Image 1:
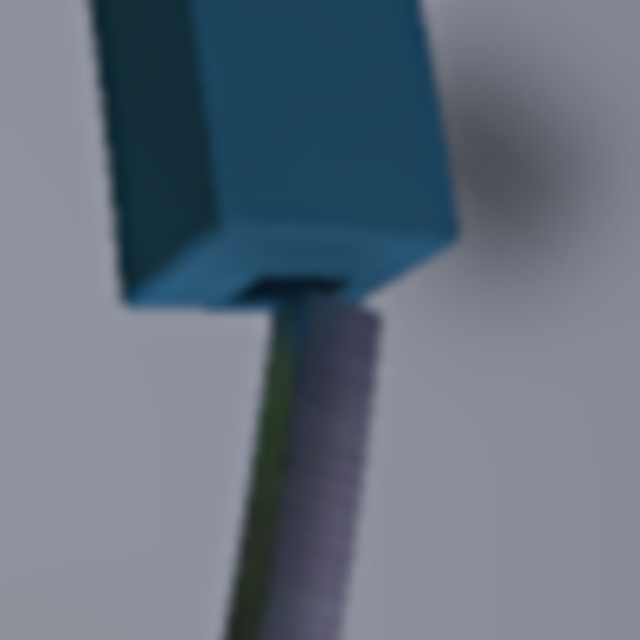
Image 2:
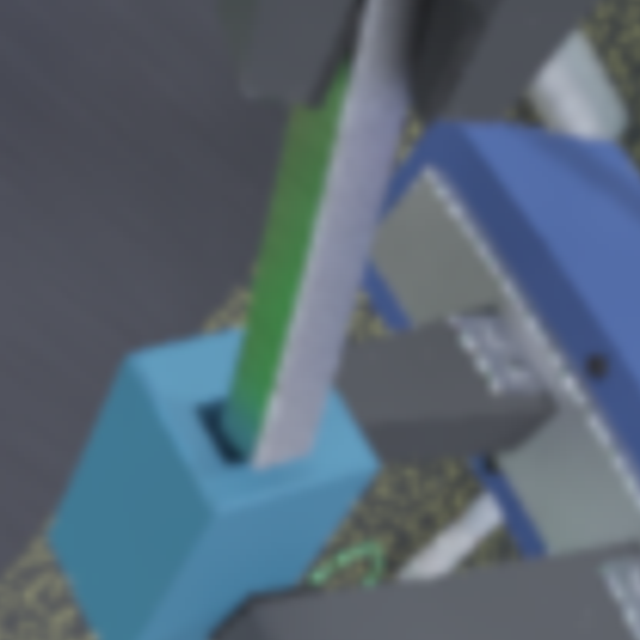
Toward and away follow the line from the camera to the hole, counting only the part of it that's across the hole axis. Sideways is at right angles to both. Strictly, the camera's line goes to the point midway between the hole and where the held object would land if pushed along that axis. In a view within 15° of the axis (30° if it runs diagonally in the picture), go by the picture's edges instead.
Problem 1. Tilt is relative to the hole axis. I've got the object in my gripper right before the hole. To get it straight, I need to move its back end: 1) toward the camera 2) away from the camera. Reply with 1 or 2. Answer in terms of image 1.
2
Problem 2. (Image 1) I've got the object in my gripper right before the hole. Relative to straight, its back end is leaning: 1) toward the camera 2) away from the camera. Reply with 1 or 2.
1
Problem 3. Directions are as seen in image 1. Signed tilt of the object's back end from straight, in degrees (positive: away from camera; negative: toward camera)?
-7°
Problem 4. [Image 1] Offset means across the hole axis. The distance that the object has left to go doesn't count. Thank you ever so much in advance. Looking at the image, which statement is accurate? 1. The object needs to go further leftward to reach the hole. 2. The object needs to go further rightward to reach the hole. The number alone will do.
1
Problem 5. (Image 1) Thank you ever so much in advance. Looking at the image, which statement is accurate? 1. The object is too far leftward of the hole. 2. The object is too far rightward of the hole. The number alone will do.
2
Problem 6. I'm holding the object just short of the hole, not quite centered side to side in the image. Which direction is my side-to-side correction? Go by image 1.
Leftward.
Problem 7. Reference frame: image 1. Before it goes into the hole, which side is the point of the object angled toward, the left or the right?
It's angled toward the right.
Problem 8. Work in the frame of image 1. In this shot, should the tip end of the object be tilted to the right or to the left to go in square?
It should be tilted to the left.
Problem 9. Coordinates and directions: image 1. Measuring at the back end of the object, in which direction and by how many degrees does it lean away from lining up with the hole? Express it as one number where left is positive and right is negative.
+12°
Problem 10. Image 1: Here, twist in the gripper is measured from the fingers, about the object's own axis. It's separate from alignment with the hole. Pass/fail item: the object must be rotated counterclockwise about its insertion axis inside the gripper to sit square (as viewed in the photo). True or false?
False
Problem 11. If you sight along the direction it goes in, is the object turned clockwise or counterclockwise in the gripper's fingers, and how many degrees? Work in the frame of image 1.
Counterclockwise, 19 degrees
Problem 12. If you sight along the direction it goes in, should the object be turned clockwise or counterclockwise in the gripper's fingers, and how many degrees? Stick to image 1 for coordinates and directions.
Clockwise, 19 degrees
